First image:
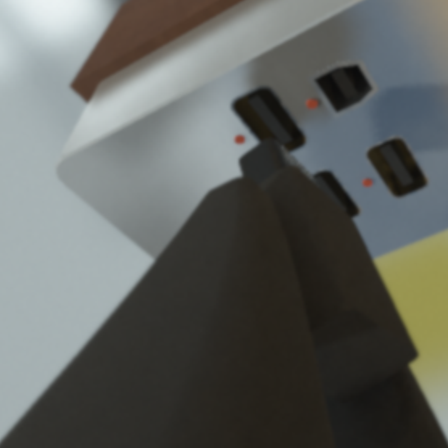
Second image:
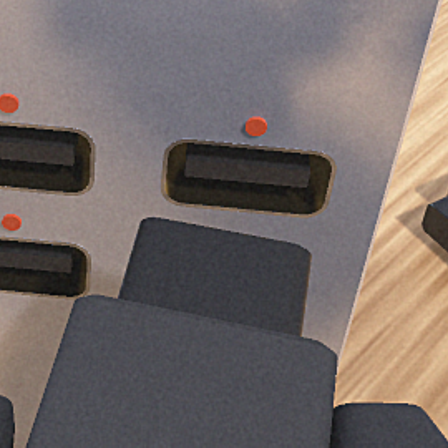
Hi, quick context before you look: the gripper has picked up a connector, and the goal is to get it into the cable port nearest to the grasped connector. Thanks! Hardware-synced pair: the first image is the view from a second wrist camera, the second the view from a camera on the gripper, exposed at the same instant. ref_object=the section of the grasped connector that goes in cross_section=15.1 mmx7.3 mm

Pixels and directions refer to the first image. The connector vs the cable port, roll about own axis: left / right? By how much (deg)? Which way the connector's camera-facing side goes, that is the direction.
left, 3 deg
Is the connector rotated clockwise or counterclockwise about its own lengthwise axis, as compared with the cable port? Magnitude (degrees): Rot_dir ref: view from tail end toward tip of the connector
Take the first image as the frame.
counterclockwise, 3 deg
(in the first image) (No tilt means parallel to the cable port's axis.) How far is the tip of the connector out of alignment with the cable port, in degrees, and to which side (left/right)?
14 degrees, left
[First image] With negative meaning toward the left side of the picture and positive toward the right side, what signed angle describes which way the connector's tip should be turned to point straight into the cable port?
+14°
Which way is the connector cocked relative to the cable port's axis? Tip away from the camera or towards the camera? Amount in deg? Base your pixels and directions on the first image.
towards, 2 deg
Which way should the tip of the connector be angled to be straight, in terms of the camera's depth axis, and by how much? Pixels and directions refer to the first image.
Away from the camera, 2°
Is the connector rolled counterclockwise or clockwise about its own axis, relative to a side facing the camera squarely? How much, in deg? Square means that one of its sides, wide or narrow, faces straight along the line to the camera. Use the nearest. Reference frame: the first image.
counterclockwise, 19 deg
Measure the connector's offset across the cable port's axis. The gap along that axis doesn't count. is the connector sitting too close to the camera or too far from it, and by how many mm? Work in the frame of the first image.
too far from the camera, 2.0 mm
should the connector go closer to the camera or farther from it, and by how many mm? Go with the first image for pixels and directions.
closer to the camera, 2.0 mm
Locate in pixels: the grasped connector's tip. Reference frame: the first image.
(277, 169)
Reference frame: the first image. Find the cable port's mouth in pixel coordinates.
(270, 123)
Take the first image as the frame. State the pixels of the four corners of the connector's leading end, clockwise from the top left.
(233, 159), (270, 133), (317, 178), (284, 201)
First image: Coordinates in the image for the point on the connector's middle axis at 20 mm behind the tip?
(317, 275)
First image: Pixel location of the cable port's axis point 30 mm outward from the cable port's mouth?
(272, 270)
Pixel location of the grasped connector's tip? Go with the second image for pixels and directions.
(223, 252)
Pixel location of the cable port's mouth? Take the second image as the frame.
(247, 179)
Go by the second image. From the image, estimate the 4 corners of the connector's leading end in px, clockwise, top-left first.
(139, 212), (314, 245), (305, 290), (141, 258)
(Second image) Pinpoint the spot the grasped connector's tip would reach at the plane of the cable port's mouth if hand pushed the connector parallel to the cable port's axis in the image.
(224, 176)
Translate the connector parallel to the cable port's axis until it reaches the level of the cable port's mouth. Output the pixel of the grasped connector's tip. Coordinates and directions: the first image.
(276, 131)
